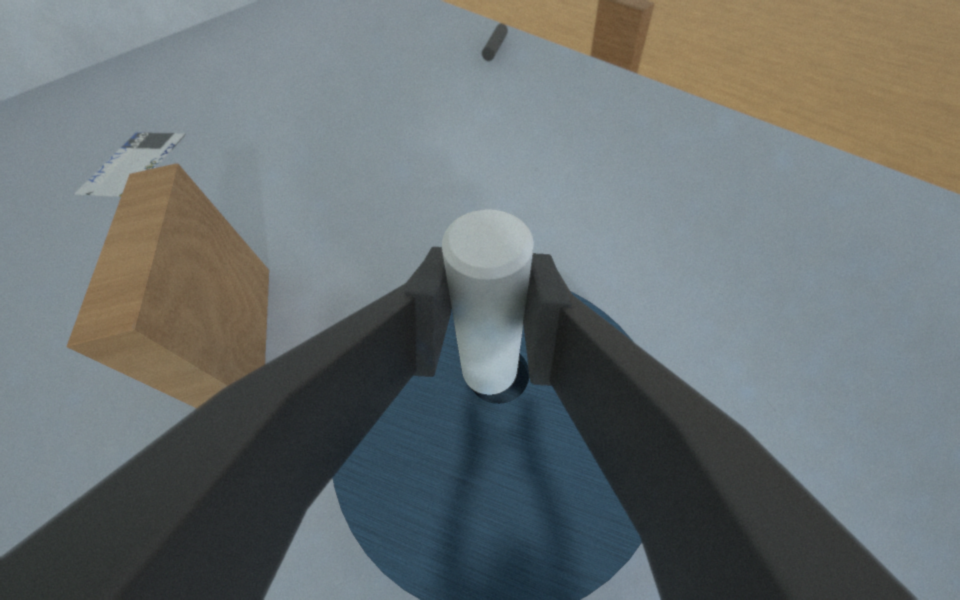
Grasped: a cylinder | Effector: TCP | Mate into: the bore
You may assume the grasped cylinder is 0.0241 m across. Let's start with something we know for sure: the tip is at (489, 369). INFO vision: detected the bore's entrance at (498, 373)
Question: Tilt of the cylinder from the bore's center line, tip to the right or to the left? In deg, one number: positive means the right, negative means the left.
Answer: -3
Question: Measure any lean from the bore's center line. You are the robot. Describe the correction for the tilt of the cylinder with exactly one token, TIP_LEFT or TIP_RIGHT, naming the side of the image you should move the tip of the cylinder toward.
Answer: TIP_RIGHT
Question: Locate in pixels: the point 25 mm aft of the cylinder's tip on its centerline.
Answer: (489, 344)
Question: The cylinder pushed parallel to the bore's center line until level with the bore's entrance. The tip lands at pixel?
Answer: (489, 373)
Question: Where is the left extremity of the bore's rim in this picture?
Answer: (467, 376)
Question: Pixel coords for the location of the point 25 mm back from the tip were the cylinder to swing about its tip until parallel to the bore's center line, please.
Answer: (485, 344)
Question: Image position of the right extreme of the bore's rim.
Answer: (529, 369)
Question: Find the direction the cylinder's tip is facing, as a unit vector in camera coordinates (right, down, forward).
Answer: [0.03, 0.54, 0.84]
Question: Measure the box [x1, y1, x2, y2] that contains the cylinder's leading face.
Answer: [467, 349, 511, 391]
